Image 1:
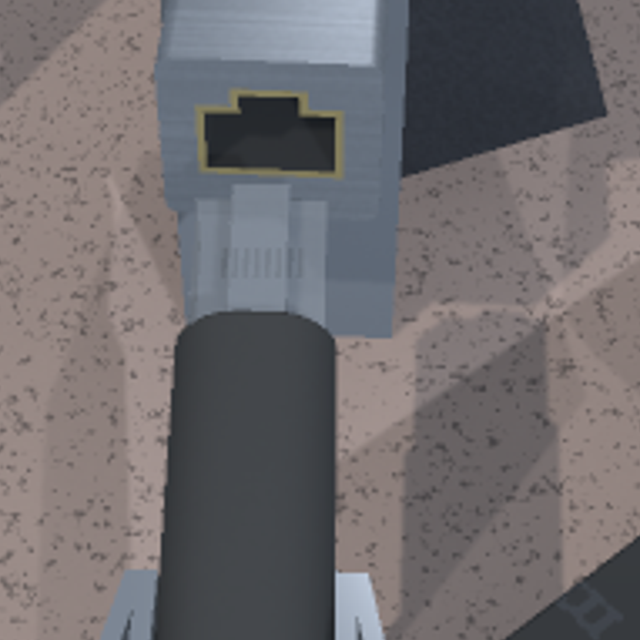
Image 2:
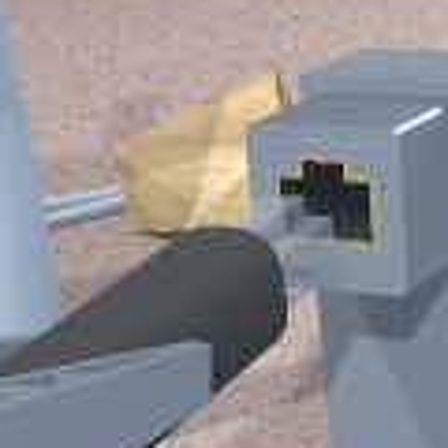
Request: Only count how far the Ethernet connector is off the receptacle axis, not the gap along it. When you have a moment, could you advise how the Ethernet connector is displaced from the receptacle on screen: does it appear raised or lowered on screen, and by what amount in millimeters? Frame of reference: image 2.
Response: Lowered, 1.2 mm
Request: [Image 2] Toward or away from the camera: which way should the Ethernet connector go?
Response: Toward the camera
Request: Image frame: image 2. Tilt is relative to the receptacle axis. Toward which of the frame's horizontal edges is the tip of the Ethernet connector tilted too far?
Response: Toward the top edge
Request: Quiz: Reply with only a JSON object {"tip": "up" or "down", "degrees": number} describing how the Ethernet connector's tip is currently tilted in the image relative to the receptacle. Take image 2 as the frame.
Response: {"tip": "up", "degrees": 5}
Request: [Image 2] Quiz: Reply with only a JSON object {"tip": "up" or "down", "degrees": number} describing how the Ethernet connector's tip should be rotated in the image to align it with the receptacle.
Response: {"tip": "down", "degrees": 5}
